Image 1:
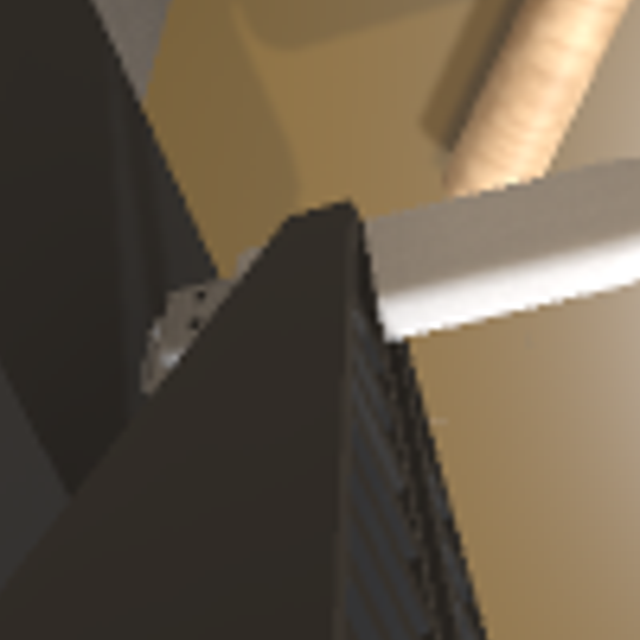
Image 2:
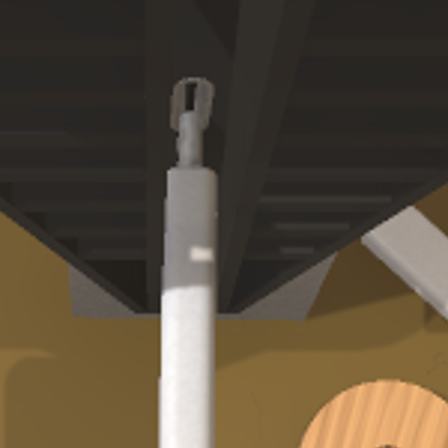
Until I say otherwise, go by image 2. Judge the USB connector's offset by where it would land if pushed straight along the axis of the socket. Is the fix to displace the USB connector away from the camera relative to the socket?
No
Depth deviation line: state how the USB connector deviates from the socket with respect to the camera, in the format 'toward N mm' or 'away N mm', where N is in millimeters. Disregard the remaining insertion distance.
away 4.4 mm
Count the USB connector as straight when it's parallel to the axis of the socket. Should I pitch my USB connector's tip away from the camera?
No.
